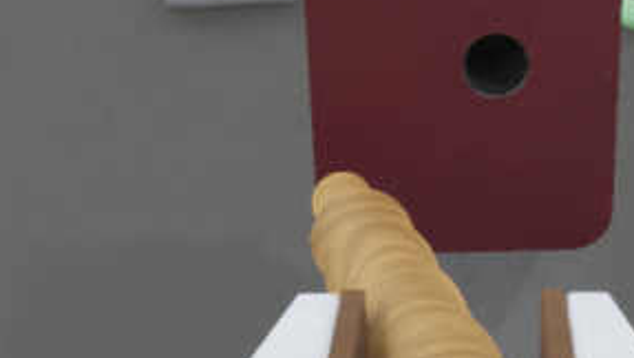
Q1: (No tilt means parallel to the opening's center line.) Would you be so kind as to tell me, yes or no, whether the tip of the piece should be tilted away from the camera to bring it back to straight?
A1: No

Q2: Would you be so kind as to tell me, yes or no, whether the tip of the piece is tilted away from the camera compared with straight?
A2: Yes

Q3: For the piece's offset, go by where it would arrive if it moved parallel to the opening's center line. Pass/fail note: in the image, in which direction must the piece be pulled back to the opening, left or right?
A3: Right

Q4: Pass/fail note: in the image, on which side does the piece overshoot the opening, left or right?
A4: Left

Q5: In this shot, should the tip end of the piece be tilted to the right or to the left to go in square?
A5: It should be tilted to the right.

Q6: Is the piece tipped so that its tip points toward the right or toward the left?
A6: Its tip points toward the left.

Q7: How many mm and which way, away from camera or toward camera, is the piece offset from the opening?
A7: 12 mm away from the camera.
